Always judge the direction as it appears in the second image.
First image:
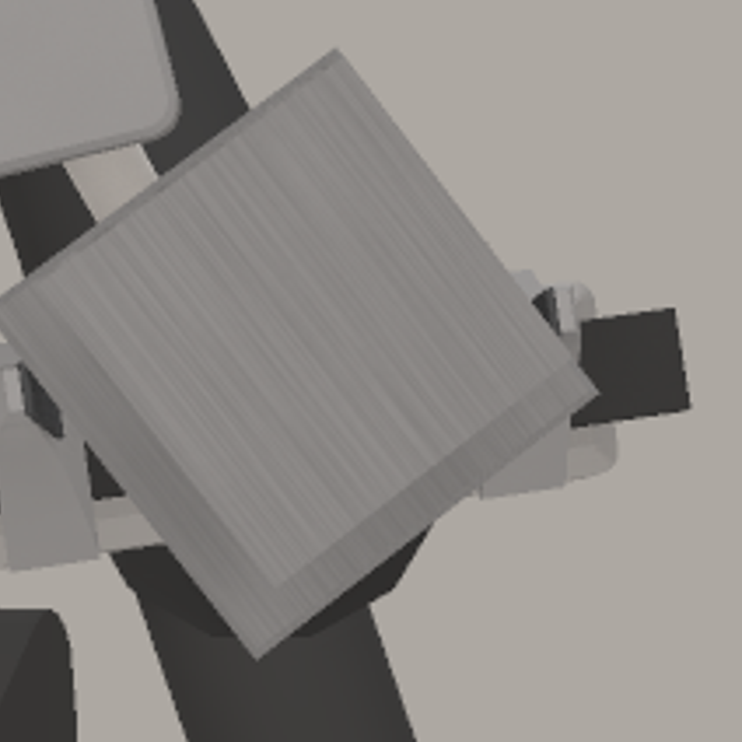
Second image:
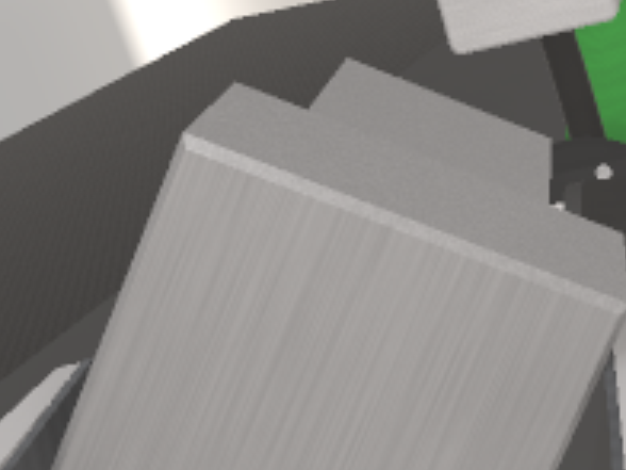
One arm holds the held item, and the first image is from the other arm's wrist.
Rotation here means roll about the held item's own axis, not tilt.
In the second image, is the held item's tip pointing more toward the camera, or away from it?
away
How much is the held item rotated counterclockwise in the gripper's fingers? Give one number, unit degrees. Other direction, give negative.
-29.0
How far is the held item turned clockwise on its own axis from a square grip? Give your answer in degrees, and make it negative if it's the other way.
29.0
